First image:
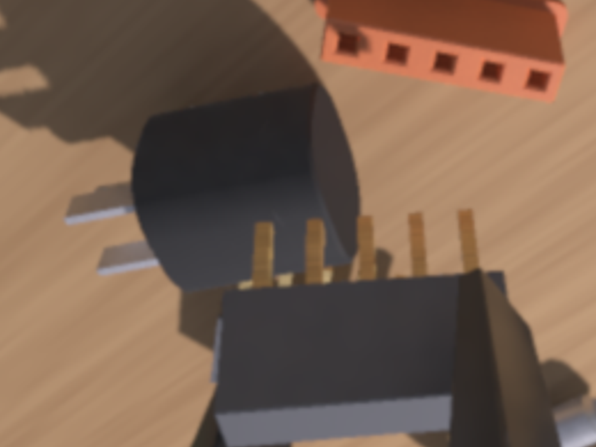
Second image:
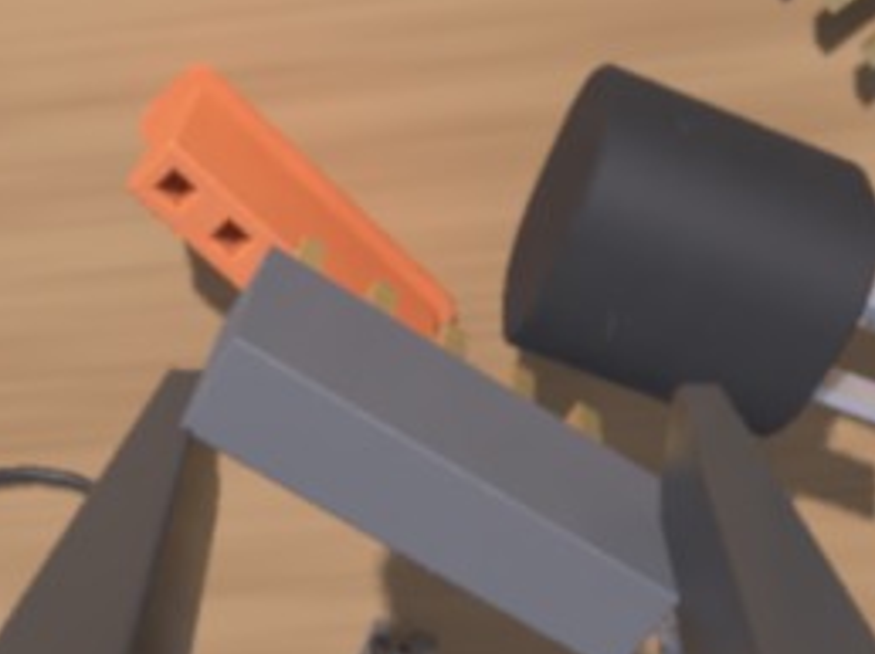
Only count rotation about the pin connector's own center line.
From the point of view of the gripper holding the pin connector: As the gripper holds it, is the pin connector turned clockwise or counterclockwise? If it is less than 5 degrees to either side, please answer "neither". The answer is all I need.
Clockwise
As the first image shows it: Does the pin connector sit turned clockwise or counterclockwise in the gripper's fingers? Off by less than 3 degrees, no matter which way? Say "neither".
Clockwise
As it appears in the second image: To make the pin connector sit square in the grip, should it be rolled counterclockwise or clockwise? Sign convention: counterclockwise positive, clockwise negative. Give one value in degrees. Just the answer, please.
31
